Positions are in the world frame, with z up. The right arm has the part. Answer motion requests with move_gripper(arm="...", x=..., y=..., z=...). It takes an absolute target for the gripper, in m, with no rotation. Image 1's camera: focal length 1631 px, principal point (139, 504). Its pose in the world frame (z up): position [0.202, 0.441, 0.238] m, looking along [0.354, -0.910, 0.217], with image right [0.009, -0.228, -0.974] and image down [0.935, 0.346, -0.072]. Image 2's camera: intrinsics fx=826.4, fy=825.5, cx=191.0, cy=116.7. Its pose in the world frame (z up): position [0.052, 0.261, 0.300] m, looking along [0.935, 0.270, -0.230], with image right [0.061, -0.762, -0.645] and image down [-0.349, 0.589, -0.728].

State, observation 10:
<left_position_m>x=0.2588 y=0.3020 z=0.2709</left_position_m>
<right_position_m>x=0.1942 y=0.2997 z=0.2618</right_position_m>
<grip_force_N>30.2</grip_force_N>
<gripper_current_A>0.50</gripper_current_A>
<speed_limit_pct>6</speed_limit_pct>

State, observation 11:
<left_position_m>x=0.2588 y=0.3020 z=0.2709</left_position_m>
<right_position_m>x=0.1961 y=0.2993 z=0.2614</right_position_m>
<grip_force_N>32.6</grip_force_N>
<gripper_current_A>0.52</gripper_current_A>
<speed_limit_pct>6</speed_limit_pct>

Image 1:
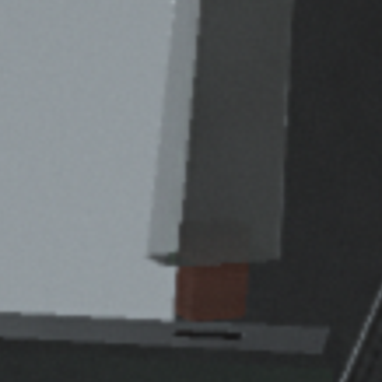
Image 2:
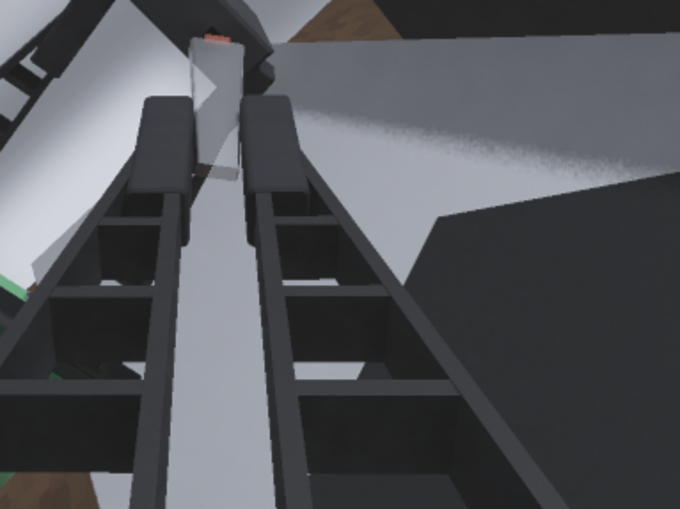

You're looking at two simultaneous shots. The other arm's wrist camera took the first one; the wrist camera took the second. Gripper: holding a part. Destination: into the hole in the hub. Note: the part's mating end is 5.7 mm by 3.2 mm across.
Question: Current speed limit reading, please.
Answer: 6%
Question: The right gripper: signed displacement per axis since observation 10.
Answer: x=0.0019 y=-0.0004 z=-0.0004
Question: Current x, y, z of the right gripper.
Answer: x=0.1961 y=0.2993 z=0.2614
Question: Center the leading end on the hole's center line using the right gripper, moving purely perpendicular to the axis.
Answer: move_gripper(arm="right", x=0.1961, y=0.2994, z=0.2614)
